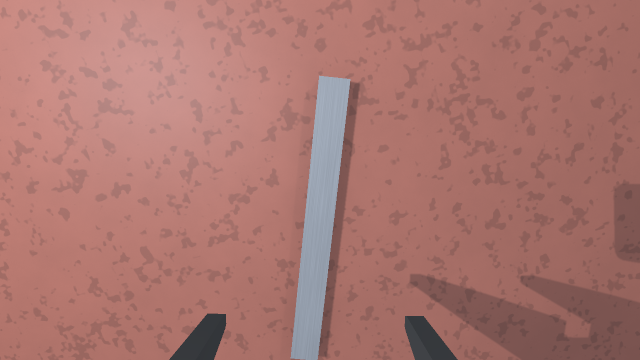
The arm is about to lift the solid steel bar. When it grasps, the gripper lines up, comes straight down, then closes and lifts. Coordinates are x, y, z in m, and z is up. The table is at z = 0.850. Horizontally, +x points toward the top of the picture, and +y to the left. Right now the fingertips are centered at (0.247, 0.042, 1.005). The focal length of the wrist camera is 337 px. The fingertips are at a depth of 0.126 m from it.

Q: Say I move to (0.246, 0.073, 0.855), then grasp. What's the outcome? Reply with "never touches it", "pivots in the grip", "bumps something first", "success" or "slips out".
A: bumps something first

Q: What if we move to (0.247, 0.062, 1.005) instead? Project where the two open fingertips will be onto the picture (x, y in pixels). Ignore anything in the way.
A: (174, 319) and (353, 321)

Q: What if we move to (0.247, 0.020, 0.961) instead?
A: (293, 267) and (425, 268)

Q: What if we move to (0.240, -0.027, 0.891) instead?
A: (366, 232) and (460, 234)

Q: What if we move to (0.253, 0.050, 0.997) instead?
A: (212, 291) and (381, 293)
